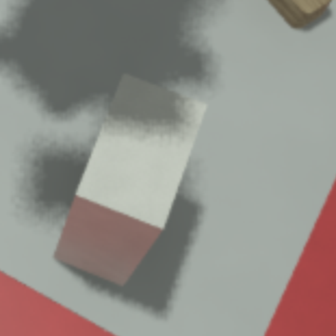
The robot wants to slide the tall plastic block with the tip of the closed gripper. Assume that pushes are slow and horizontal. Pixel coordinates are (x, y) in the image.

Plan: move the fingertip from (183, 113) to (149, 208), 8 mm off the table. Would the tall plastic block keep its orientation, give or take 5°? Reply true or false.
false
